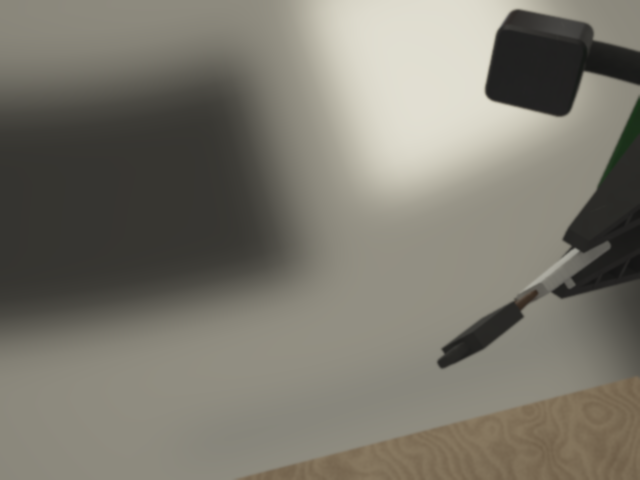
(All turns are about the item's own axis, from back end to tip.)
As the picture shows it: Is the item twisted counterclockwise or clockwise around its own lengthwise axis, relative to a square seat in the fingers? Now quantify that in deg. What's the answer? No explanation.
clockwise, 29°
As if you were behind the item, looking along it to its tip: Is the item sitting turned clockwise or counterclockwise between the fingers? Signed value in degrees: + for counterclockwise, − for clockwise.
+29
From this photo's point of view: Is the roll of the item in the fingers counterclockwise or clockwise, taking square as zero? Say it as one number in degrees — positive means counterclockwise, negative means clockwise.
-29
